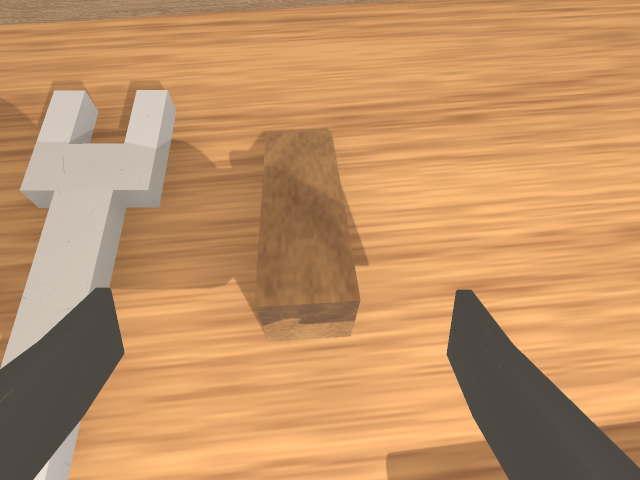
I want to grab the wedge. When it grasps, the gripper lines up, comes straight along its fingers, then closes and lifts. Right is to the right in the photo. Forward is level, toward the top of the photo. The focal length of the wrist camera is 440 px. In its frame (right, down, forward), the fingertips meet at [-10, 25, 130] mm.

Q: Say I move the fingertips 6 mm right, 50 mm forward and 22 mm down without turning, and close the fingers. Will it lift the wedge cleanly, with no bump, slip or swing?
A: Yes.

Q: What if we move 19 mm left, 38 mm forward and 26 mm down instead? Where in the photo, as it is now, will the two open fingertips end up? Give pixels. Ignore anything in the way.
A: [118, 243] and [371, 245]

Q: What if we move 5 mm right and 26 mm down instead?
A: [162, 343] and [443, 344]

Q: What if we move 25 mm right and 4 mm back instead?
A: [200, 335] and [537, 337]

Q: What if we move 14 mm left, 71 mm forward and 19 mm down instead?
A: [137, 163] and [379, 164]
